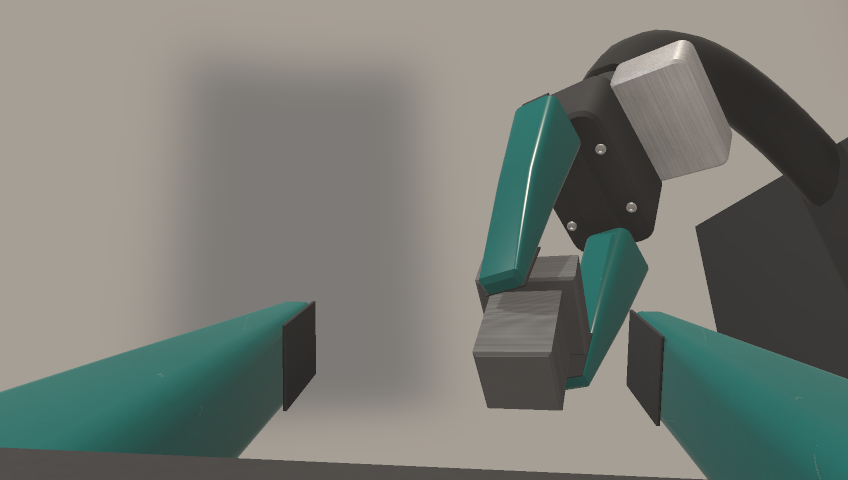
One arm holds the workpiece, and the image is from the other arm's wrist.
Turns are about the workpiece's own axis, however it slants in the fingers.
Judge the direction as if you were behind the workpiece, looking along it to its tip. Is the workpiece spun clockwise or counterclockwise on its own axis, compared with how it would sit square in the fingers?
Counterclockwise

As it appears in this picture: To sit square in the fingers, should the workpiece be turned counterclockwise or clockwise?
Counterclockwise
